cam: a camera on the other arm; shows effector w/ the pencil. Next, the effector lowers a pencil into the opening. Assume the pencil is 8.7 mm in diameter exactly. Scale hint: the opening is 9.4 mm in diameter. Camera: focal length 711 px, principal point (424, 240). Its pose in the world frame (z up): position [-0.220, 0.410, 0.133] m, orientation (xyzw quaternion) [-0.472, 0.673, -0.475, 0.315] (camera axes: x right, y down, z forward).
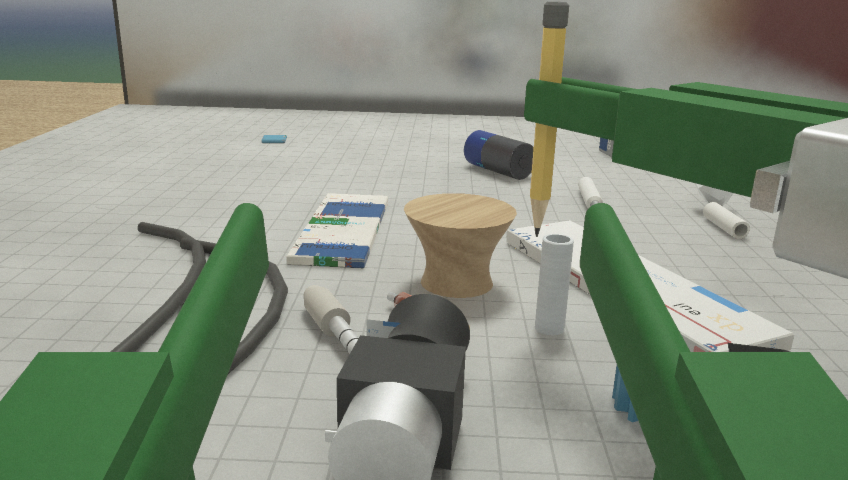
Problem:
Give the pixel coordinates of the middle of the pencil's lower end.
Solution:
(536, 236)

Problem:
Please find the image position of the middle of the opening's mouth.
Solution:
(558, 238)

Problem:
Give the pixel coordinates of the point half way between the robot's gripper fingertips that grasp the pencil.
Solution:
(541, 98)

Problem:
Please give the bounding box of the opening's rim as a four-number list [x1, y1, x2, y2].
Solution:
[546, 234, 570, 242]

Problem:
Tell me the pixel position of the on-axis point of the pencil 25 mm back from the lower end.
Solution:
(542, 174)

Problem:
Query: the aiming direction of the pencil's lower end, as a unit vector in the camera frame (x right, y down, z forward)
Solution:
[-0.03, 0.94, 0.35]

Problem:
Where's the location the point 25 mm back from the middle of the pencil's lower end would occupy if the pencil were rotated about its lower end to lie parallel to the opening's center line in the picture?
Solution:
(542, 174)

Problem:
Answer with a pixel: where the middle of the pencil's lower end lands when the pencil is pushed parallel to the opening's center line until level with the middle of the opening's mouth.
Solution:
(536, 236)

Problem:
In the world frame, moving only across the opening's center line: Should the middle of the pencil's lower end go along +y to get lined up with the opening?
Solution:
no

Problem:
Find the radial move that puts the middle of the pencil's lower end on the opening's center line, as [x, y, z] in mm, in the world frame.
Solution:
[-4.3, -7.1, 0.0]

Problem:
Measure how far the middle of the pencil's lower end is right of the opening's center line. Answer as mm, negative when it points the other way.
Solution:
-8.3

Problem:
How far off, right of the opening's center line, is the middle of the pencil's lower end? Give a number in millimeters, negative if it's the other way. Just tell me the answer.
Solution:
-8.3

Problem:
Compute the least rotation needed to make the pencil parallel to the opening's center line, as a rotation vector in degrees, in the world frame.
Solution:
[0, 0, 0]

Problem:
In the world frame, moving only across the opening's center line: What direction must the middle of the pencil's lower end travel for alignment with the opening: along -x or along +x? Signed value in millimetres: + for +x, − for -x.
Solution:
-4.3

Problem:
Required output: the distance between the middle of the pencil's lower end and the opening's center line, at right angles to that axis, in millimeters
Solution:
8.3
